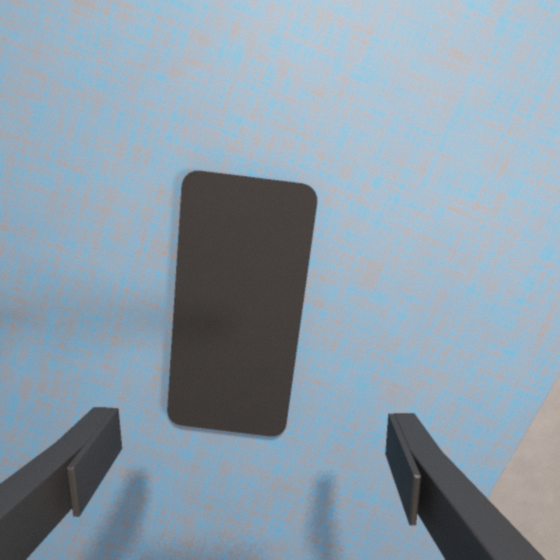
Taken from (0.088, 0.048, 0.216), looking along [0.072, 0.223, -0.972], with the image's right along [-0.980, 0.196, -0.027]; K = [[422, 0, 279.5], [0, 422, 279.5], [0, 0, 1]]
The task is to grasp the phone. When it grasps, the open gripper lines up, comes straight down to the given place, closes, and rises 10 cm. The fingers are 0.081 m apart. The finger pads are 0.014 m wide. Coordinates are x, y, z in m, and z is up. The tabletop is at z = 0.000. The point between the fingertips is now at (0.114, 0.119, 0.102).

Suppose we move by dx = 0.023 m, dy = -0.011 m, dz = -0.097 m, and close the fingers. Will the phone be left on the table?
Yes

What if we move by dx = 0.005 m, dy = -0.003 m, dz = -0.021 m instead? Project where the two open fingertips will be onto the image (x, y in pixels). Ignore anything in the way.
(129, 388) and (358, 392)
